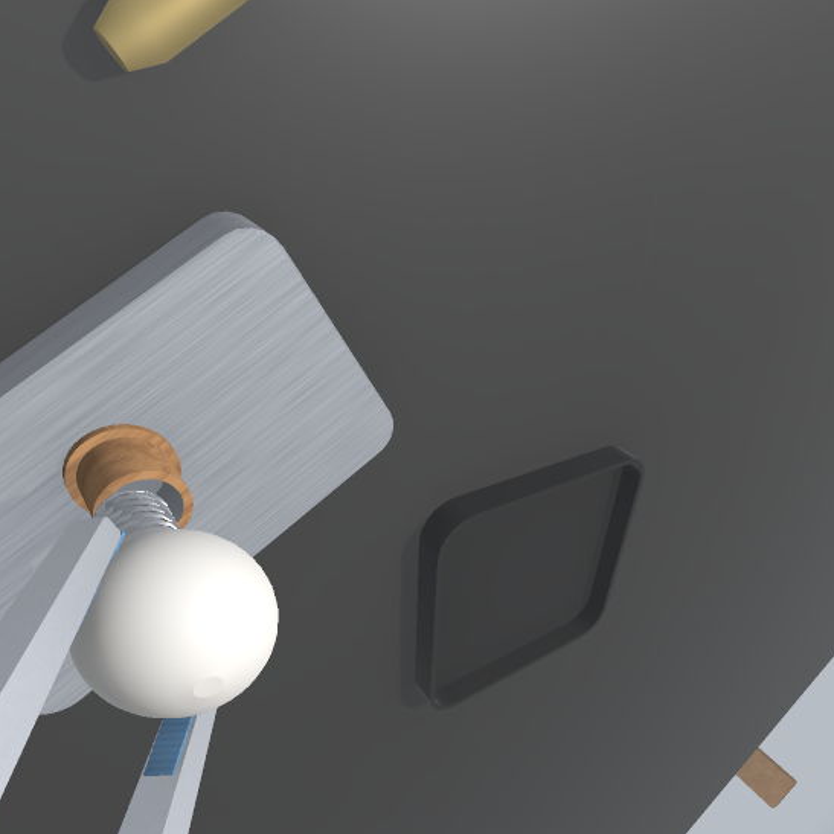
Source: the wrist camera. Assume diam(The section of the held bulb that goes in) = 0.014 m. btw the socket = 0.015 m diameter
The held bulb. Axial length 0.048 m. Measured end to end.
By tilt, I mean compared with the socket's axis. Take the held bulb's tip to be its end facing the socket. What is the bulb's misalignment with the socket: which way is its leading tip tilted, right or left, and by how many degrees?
Right, 2 degrees
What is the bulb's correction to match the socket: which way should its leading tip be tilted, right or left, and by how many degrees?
Left, 2 degrees
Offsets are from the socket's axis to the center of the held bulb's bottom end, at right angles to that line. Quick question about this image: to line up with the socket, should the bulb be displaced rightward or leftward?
It should be displaced rightward.
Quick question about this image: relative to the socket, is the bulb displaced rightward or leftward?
It's displaced leftward.
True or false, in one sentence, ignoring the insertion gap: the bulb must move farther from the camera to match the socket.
True, it must move farther from the camera.
